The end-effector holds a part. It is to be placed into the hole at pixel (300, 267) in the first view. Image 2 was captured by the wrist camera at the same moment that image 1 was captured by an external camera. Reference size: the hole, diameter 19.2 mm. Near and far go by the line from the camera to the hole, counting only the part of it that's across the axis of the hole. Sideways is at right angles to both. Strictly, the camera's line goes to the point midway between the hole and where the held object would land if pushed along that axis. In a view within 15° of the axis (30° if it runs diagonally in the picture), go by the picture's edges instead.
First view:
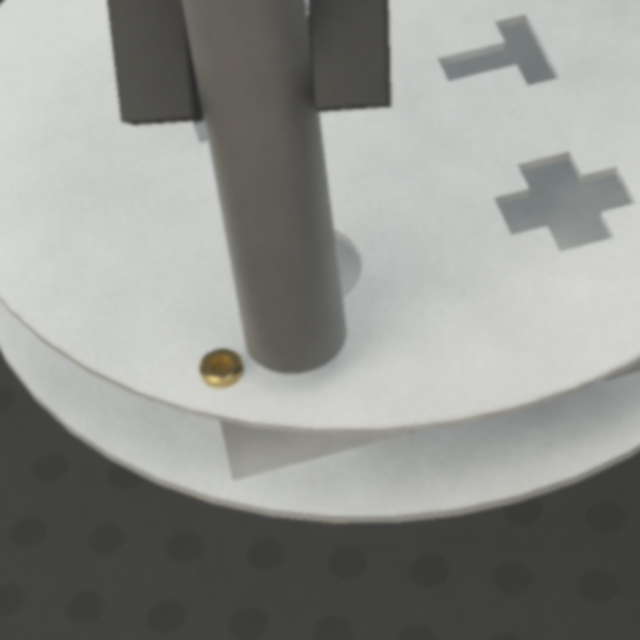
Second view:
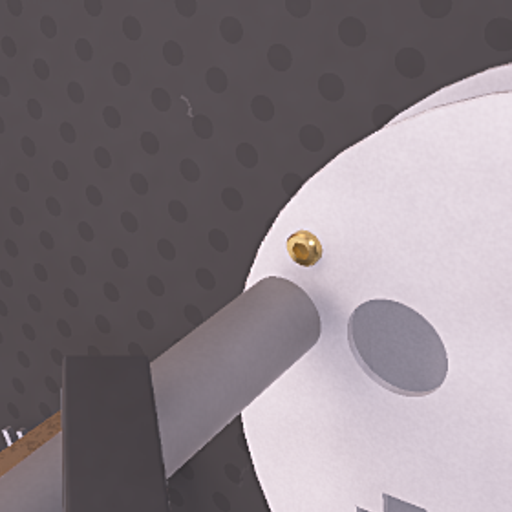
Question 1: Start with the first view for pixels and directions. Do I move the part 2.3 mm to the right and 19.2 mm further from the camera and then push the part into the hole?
Yes. It's already straight, so go ahead.
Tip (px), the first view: (295, 334)
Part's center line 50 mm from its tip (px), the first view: (256, 80)
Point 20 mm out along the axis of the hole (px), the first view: (287, 176)
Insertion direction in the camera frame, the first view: [0.07, 0.68, 0.73]
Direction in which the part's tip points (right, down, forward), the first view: [0.07, 0.68, 0.73]
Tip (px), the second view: (284, 314)
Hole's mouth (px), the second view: (395, 348)
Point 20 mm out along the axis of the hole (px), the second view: (338, 406)
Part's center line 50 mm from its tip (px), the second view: (102, 465)
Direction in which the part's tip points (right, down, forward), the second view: [0.67, -0.32, 0.67]
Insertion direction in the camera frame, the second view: [0.67, -0.32, 0.67]
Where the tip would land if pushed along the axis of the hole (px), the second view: (302, 299)
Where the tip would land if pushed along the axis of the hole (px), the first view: (299, 361)

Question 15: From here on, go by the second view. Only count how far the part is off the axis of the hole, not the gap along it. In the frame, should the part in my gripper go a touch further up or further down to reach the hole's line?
down
